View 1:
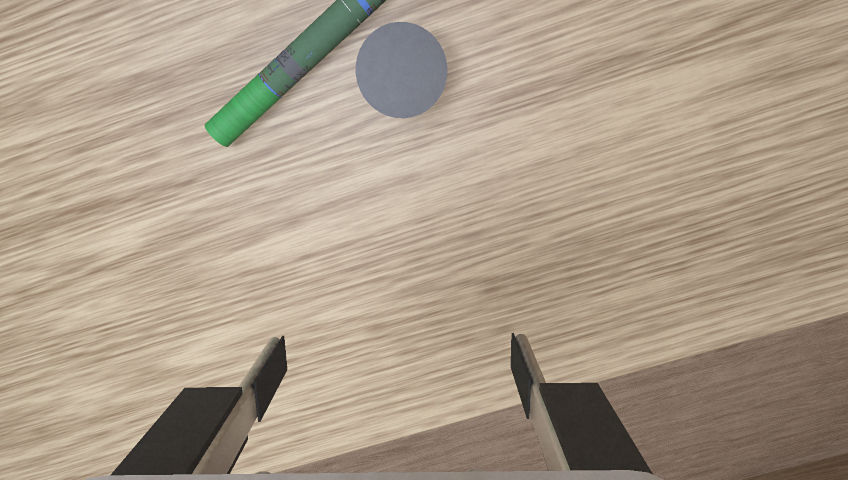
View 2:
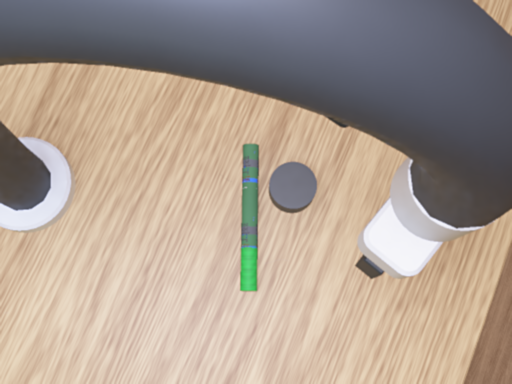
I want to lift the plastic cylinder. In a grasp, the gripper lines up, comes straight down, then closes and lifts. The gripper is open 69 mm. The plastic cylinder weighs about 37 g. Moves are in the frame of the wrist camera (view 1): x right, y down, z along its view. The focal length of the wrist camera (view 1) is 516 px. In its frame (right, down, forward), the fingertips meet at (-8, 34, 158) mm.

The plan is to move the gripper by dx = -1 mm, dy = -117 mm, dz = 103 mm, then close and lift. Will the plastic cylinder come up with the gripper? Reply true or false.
true

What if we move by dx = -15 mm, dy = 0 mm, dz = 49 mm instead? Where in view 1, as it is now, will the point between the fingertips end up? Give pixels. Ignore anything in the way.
(366, 325)

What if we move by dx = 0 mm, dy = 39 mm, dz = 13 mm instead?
(400, 460)

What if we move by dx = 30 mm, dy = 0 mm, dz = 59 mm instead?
(477, 321)

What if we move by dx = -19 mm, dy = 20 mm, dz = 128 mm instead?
(375, 337)

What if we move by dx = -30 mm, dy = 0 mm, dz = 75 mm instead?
(340, 315)

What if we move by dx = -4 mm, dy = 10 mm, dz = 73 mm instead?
(397, 339)

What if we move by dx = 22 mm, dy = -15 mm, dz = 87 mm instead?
(453, 280)

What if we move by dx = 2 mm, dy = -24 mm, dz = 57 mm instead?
(410, 265)
